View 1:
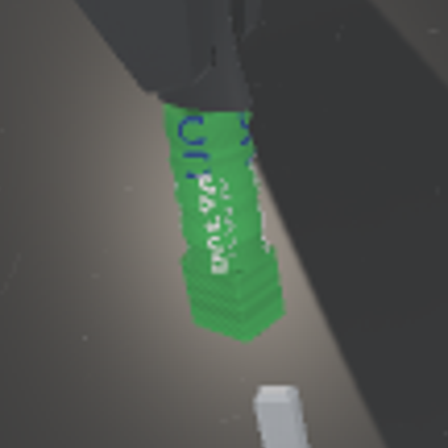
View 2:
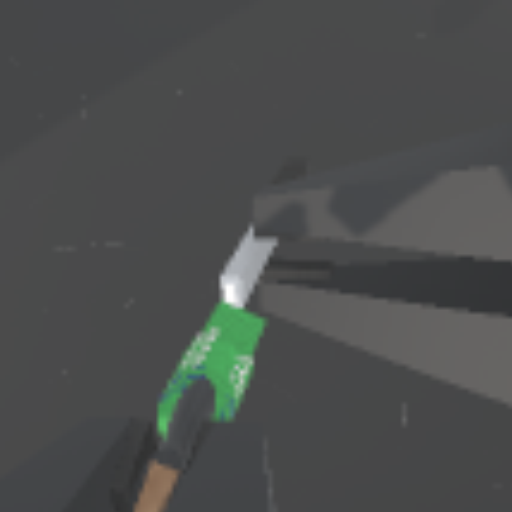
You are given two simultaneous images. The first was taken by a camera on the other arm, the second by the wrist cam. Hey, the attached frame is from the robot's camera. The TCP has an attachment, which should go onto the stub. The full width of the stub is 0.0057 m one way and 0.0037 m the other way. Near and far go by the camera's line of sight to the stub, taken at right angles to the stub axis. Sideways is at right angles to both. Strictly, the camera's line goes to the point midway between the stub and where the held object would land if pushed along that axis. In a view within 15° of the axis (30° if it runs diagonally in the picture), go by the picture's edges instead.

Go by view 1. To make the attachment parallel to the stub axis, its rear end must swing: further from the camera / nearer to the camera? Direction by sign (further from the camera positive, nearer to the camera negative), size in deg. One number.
0
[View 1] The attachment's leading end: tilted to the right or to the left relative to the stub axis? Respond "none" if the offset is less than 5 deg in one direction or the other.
none
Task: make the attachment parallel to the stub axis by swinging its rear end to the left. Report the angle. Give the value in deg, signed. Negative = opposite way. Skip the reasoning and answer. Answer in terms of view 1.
0
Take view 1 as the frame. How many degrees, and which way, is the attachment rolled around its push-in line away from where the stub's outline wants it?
25° clockwise.
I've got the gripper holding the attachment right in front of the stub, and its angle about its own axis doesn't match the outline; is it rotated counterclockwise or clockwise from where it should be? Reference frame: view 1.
It's rotated 25° clockwise from where it should be.
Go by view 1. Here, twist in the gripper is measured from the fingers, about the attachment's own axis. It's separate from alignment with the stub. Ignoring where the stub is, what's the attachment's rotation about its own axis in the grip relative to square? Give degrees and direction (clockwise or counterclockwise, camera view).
25° clockwise
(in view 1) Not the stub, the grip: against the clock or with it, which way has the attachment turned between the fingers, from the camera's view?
with
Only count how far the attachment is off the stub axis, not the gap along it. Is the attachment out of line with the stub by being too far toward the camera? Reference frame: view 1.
Yes
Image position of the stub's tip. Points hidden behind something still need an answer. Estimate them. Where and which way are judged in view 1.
(274, 389)
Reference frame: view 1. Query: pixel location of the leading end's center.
(239, 319)
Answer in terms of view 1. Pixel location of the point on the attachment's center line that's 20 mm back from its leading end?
(215, 182)
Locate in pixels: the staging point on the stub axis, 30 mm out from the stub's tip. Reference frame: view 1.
(241, 198)
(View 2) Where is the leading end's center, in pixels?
(232, 335)
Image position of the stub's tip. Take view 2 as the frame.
(230, 294)
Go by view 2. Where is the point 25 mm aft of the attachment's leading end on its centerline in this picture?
(199, 404)
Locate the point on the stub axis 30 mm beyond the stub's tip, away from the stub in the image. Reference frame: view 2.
(190, 366)
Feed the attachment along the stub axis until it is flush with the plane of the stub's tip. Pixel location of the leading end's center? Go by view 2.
(248, 304)
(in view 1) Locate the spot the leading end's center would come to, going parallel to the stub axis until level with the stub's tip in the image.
(256, 402)
